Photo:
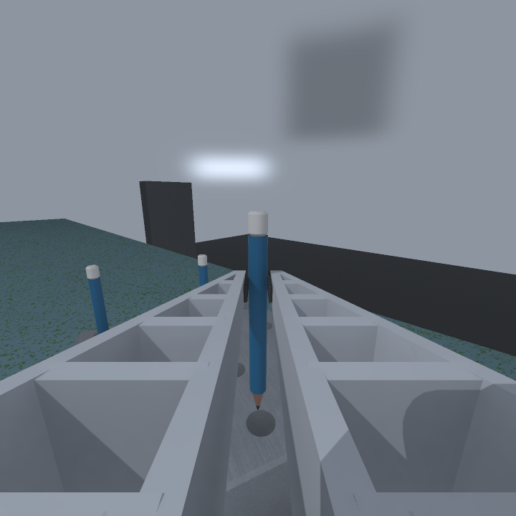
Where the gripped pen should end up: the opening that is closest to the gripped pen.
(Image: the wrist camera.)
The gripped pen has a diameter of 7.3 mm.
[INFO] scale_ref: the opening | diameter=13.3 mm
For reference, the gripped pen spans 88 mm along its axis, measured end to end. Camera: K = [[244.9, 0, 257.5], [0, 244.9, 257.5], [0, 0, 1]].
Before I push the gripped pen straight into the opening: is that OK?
Yes. It's lined up and straight, so guide it straight in.
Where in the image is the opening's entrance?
[260, 422]
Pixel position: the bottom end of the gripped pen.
[257, 409]
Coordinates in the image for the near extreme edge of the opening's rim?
[260, 436]
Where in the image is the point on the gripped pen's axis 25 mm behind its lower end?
[257, 361]
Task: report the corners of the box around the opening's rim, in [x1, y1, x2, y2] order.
[246, 409, 275, 436]
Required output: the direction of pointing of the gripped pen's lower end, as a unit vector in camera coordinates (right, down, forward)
[0.00, 0.97, 0.26]
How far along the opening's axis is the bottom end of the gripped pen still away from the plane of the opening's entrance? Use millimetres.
5.8 mm
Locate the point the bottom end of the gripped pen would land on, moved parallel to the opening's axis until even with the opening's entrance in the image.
[257, 419]
